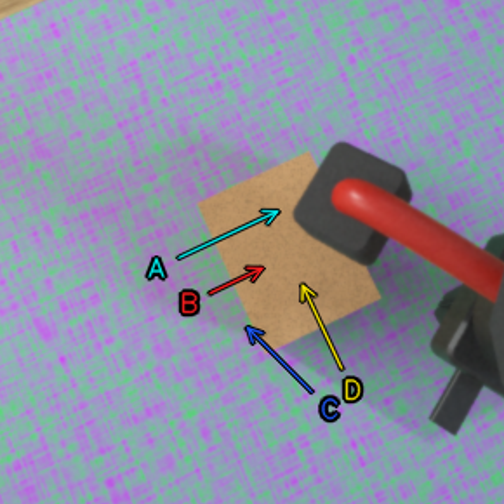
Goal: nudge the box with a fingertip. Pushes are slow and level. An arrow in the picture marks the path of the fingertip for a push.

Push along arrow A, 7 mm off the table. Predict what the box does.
It slides, and turns clockwise by about 50° (seen from above).
